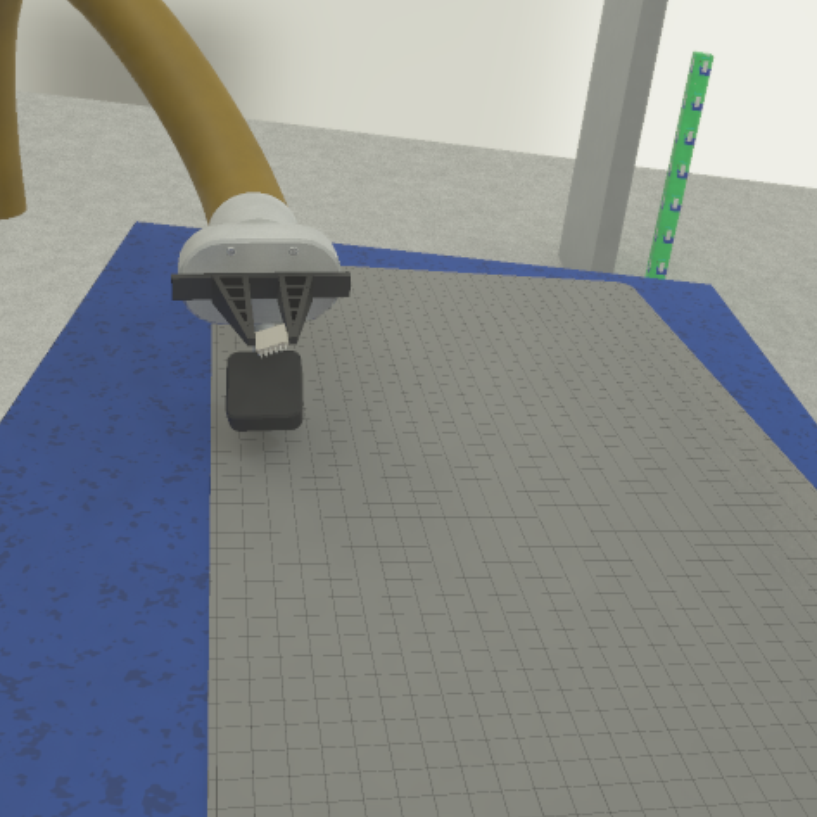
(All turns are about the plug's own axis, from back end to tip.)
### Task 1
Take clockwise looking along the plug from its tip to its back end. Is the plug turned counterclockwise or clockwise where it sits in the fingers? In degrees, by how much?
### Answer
counterclockwise, 17.9 degrees
